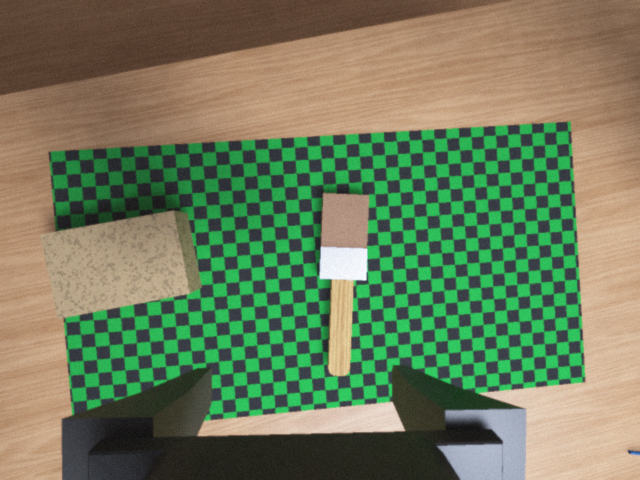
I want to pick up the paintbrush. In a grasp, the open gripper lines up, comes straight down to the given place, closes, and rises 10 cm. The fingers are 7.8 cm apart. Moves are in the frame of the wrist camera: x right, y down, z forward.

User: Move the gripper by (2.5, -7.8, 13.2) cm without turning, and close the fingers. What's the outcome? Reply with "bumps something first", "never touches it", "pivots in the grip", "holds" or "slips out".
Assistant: holds

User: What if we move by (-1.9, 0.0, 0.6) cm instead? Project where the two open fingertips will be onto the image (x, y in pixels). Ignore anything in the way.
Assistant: (173, 379) and (347, 376)

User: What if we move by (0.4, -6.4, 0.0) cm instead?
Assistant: (221, 236) and (401, 237)

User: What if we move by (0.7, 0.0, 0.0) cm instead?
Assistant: (228, 385) and (408, 382)

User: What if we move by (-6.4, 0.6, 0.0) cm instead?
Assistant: (61, 398) and (246, 395)
